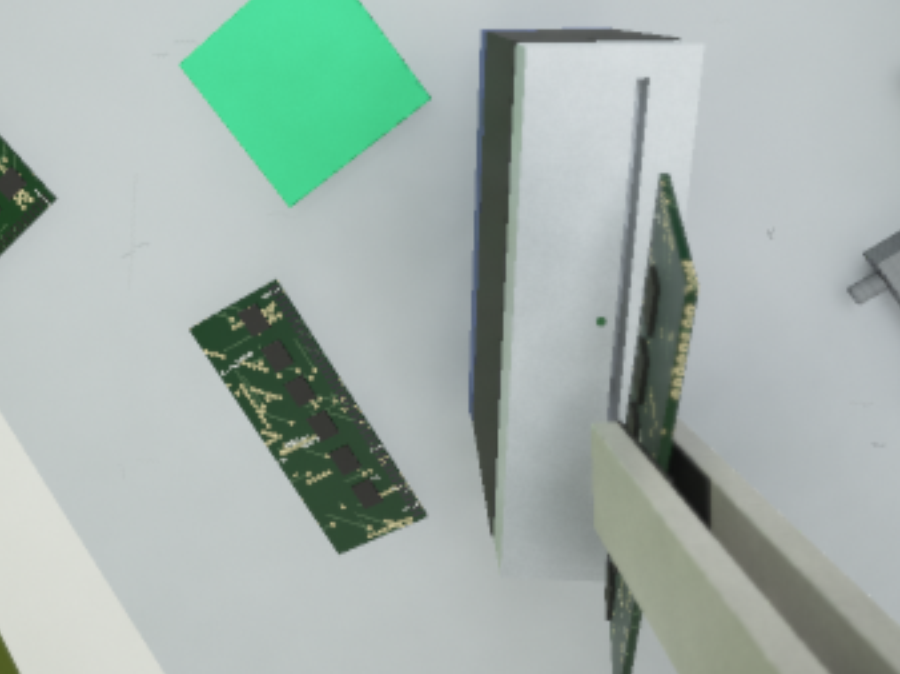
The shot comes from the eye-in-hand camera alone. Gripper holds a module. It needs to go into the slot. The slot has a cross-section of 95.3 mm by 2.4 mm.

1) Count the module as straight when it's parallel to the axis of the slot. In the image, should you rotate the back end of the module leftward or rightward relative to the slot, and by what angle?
Rightward, 8°
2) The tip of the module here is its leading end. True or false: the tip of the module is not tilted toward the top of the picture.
False
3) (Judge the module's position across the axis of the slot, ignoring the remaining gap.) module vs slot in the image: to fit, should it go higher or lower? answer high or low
high
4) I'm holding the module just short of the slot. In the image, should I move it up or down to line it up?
up
